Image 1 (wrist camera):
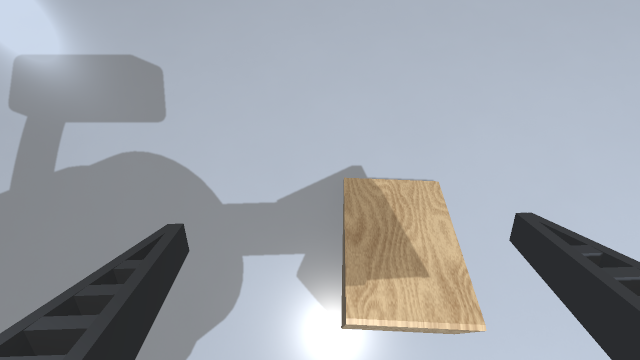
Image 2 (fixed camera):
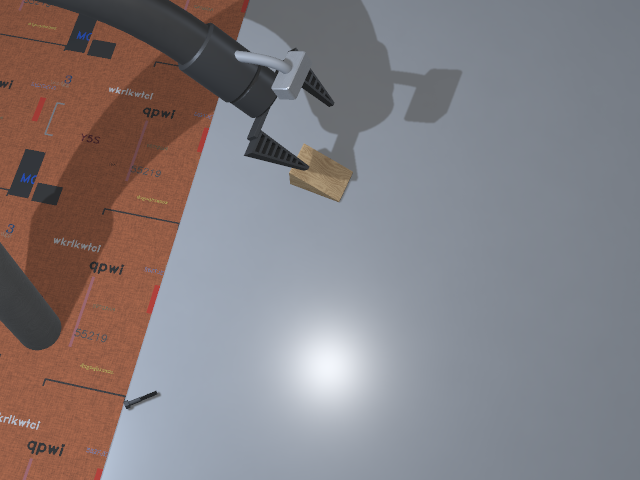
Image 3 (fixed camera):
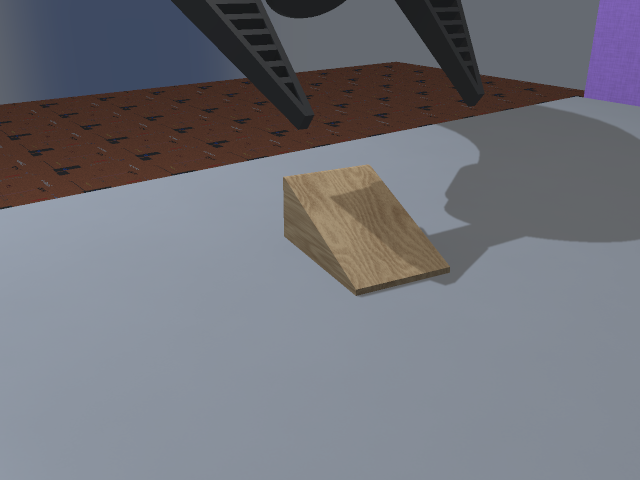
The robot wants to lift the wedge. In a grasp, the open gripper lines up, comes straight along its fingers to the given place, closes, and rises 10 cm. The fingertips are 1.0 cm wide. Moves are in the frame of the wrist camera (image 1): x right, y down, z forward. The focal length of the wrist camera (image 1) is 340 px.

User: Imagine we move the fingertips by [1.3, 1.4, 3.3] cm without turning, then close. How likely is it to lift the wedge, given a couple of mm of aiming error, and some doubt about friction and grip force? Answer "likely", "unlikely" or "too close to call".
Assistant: unlikely

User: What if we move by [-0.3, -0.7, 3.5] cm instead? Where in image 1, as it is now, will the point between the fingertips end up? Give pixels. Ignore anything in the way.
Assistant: [334, 201]
